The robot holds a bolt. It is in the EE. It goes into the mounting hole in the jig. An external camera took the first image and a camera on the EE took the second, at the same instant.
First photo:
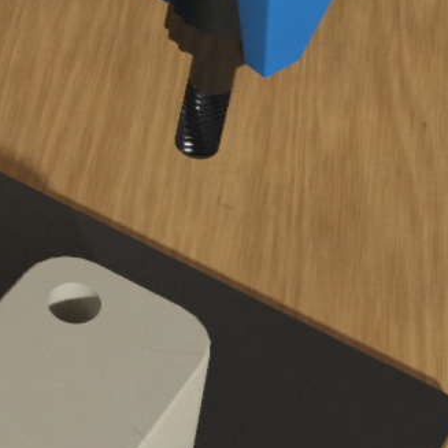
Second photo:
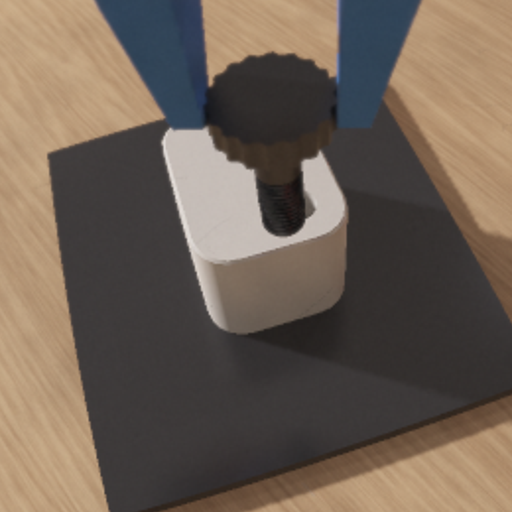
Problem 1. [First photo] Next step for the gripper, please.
Swing the bolt's top 3° left, pivoting on its tip. Move the bolt 17.7 mm left and 17.1 mm to the near side. Then slide it straight in.
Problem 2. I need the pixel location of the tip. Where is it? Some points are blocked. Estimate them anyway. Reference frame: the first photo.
(196, 145)
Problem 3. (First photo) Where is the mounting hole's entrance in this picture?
(74, 303)
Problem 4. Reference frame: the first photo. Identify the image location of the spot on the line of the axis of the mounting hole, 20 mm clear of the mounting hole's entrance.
(82, 224)
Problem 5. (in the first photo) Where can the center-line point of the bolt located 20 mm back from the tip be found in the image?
(216, 56)
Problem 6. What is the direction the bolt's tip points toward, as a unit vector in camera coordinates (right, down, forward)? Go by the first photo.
[-0.09, 0.79, 0.61]
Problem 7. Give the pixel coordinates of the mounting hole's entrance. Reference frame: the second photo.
(295, 204)
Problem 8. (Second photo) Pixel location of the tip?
(284, 219)
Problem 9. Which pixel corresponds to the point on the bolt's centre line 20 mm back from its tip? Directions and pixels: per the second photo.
(275, 145)
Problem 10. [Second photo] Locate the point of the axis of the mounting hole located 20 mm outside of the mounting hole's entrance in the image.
(292, 142)
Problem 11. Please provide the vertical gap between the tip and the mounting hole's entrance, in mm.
25.6 mm
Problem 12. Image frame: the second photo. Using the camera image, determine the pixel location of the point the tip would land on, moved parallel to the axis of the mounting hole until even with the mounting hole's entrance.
(290, 296)
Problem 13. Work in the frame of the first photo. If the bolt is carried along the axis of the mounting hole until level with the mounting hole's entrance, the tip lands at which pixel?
(180, 246)
